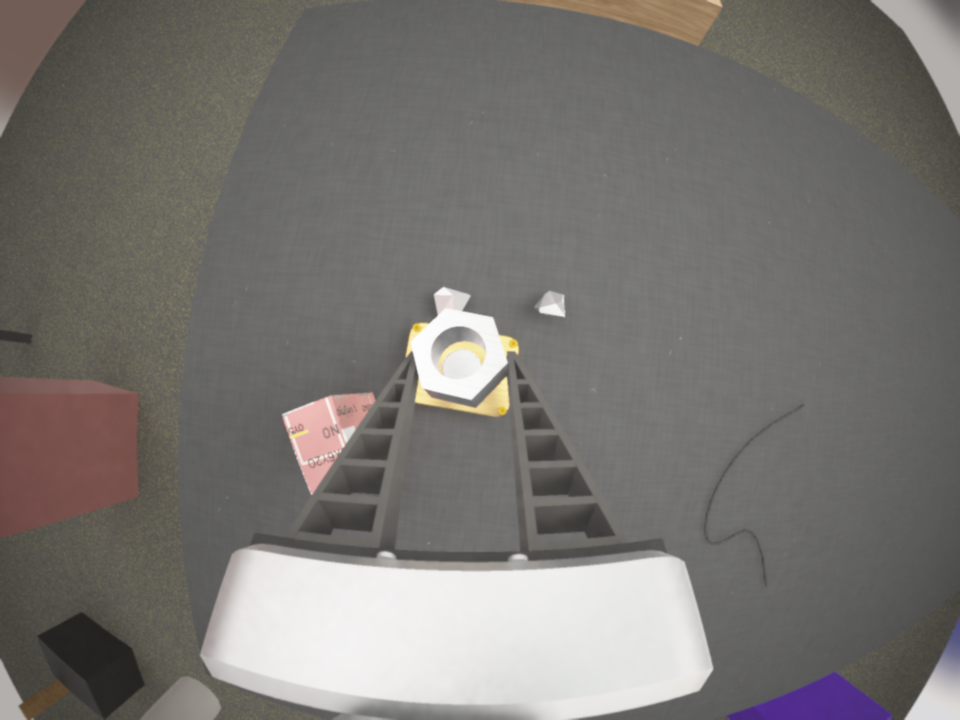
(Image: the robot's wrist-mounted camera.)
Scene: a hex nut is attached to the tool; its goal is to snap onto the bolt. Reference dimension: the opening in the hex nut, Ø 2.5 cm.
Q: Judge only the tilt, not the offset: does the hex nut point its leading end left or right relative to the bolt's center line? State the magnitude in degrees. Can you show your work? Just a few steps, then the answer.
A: Leading end at [463, 365]
20 mm back along its center line: [458, 352]
If it were straight, that would be at [462, 363]
The difference has a component of 4.3 px left
At about 2.28 px/mm, that's 4.3 / 2.28 = 1.9 mm
Its top leans asin(1.9 / 20) = 5° that way, so its leading end points right
So: 5° right

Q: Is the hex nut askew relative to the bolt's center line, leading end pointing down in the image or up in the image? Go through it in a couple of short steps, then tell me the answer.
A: Leading end at [463, 365]
20 mm back along its center line: [458, 352]
If it were straight, that would be at [462, 363]
The difference has a component of 11.1 px up in the image
At about 2.27 px/mm, that's 11.1 / 2.27 = 4.9 mm
Its top leans asin(4.9 / 20) = 14° that way, so its leading end points down in the image
So: Down

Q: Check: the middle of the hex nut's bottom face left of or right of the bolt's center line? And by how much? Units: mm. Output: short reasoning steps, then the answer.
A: Leading end at [463, 365], bolt at [461, 368]
Gap along the axis ≈ 38.9 mm
Pushed straight on, it lands at [465, 368]
Its miss has a component of 4.5 px right
Scale that way ≈ 1.7 px/mm
Offset = 4.5 / 1.7 = 2.6 mm
So: 2.6 mm right

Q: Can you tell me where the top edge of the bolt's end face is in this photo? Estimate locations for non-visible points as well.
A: [461, 350]

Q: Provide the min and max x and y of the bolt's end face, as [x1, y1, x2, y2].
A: [442, 350, 479, 387]

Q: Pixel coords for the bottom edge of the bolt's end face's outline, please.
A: [461, 387]

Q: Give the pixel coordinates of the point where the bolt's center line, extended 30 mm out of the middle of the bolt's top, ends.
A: [459, 366]

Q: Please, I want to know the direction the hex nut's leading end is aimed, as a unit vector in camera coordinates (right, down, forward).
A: [0.09, 0.30, 0.95]

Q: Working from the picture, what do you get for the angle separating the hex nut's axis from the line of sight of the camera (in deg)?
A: 18
